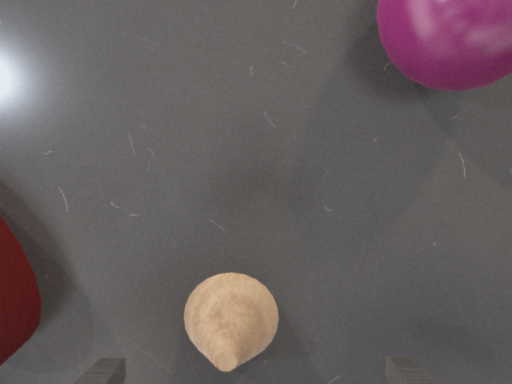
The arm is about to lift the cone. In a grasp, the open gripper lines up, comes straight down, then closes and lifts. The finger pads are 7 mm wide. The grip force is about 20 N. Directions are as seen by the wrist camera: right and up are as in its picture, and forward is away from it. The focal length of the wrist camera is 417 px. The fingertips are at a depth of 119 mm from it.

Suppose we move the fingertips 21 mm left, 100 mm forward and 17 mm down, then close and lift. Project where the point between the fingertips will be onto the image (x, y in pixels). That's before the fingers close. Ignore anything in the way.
(215, 319)

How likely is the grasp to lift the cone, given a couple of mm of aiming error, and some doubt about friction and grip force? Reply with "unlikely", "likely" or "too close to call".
unlikely

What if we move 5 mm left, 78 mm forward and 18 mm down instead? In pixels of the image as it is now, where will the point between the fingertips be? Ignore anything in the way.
(244, 335)

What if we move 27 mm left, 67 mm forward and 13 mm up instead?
(195, 273)
